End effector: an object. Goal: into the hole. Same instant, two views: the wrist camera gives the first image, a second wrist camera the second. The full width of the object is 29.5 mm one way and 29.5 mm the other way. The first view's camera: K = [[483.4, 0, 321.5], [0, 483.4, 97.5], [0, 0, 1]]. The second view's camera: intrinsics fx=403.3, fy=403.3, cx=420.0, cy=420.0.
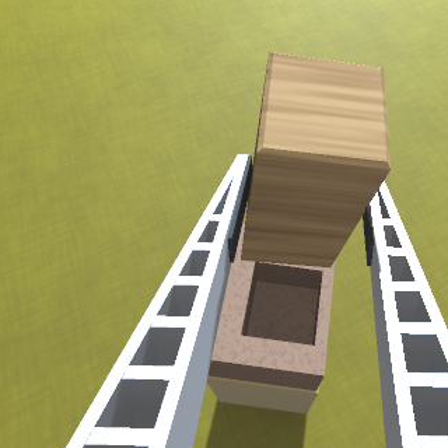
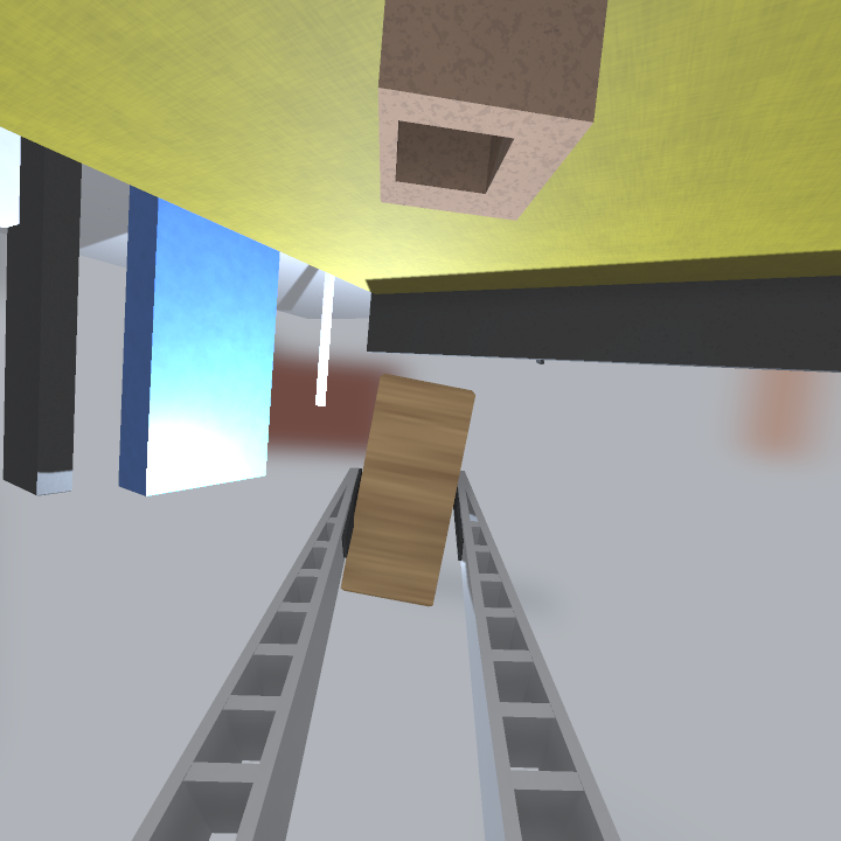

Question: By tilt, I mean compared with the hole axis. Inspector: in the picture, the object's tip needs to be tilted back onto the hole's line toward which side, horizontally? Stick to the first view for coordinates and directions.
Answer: Right
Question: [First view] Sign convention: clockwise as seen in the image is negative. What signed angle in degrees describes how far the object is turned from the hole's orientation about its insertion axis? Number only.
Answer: 5
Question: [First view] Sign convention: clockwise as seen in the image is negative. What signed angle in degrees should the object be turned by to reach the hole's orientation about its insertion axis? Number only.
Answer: -5
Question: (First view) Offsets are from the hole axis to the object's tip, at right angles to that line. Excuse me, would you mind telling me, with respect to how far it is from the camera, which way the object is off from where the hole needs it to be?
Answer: Too far from the camera
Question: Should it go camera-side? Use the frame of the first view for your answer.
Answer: Yes.
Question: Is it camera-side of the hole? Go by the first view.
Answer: No.
